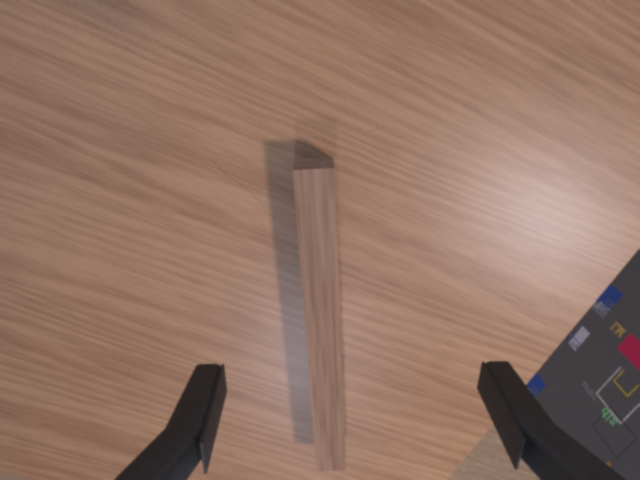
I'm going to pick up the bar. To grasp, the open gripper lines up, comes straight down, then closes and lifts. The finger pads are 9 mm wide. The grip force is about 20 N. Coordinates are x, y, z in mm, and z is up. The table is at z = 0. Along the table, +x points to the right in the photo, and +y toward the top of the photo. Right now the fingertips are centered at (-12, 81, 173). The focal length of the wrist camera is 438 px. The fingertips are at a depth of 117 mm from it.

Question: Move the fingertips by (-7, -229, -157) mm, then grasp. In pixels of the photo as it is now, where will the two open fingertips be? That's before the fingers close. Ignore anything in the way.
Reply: (278, 462) and (362, 461)

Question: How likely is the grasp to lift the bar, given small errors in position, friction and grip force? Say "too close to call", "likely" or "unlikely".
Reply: likely
